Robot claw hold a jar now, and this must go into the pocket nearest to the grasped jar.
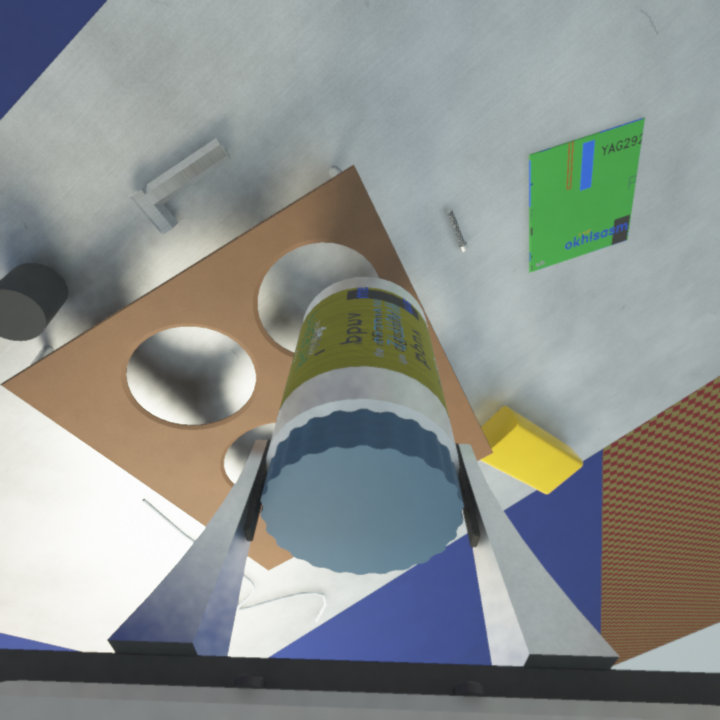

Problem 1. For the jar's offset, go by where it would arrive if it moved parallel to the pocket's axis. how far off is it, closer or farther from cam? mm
farther, 10.1 mm
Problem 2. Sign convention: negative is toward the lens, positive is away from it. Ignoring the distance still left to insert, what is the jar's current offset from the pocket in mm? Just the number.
10.1
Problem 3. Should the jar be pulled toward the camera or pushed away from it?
pulled
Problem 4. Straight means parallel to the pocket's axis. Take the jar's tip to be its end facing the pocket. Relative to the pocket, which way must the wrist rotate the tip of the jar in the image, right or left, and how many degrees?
Left, 13 degrees
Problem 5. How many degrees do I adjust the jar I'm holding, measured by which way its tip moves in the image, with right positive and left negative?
-13°
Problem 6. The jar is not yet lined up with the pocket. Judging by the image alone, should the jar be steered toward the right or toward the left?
Toward the left
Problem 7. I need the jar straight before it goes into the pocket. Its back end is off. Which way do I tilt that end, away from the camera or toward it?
Away from the camera.
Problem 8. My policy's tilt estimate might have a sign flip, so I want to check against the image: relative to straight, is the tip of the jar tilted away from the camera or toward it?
The tip is tilted away from the camera.
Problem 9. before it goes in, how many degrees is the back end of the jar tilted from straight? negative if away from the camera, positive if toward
+5°
